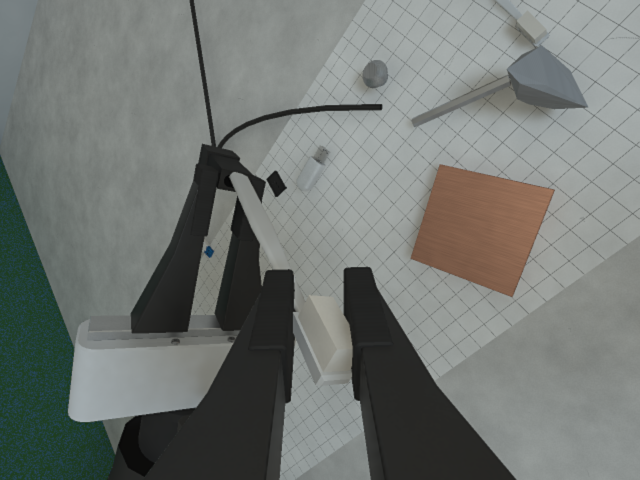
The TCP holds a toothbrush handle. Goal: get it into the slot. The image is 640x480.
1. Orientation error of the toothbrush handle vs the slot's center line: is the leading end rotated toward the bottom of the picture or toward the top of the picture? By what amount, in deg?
9° up
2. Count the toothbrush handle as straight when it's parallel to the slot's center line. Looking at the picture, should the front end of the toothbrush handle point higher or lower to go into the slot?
lower
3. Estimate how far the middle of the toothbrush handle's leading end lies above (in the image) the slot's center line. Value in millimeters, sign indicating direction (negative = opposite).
+4.1
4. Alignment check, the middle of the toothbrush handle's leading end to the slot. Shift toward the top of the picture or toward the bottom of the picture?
down
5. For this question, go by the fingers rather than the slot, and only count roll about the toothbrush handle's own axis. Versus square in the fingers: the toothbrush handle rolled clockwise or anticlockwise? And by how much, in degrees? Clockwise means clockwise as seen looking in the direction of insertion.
27° clockwise
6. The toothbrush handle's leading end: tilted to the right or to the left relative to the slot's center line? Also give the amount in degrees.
3° right
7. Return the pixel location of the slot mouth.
[235, 182]
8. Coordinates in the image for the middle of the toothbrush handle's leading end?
[237, 174]
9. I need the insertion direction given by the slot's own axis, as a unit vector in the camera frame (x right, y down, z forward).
[-0.43, -0.42, 0.80]
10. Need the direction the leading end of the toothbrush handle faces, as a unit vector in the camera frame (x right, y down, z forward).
[-0.37, -0.56, 0.74]
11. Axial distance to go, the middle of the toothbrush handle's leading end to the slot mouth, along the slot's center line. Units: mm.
0.4 mm
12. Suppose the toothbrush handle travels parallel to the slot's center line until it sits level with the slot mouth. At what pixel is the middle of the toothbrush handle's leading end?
[237, 174]
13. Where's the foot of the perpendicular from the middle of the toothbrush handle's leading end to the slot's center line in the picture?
[236, 182]
